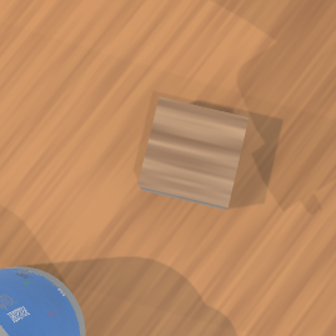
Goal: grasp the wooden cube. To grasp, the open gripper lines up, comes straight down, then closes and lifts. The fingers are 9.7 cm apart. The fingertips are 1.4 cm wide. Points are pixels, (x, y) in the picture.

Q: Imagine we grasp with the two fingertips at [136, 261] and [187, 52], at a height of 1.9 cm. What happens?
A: It's held firmly, and lifts cleanly.
